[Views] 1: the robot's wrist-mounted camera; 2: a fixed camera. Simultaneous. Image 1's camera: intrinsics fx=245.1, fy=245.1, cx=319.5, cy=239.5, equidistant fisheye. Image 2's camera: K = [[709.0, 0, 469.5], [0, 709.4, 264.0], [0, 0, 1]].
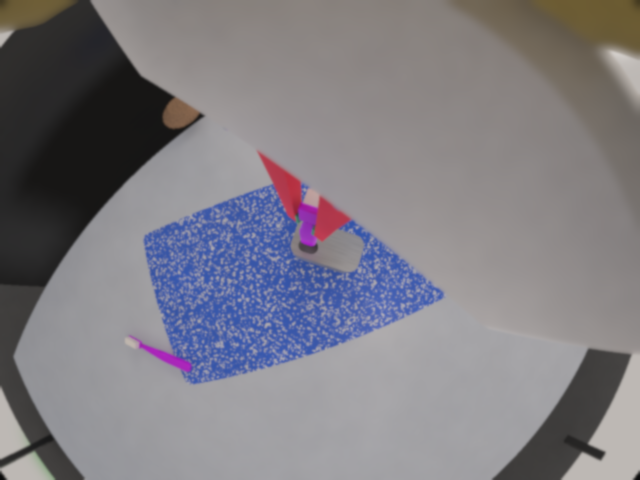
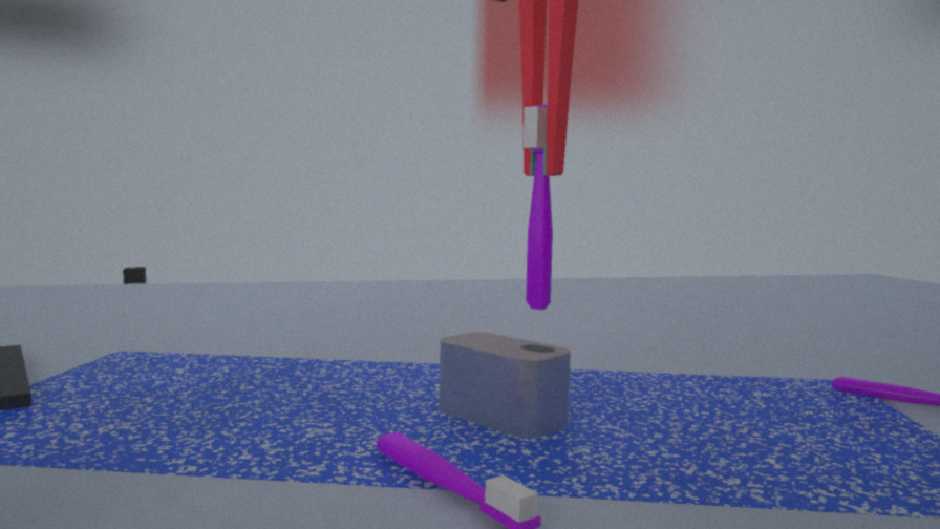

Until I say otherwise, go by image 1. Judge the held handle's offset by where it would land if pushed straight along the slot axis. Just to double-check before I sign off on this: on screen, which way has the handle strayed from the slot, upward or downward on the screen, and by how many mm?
Upward, 2 mm

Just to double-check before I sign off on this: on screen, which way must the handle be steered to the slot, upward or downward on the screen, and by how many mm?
Downward, 2 mm

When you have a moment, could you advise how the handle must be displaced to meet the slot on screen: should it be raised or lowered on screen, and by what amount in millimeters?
Lowered, 2 mm

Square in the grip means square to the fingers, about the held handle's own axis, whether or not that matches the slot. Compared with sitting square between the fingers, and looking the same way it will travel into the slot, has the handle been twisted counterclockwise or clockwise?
counterclockwise
